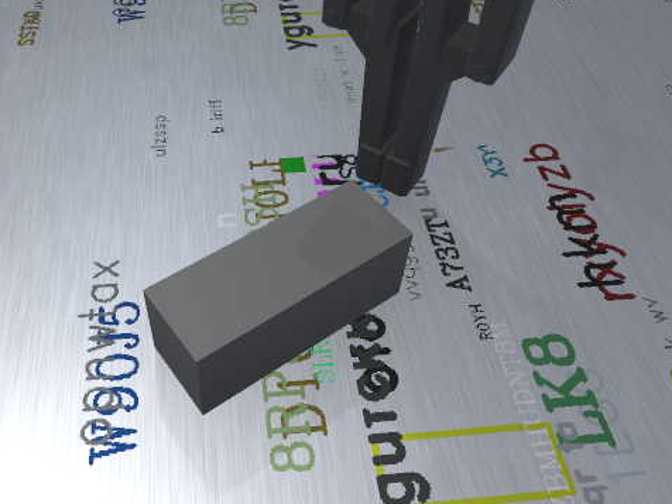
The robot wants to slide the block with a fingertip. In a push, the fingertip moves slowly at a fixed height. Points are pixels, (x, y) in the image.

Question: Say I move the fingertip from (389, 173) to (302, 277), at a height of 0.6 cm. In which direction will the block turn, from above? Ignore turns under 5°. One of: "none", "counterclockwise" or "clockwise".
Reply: none
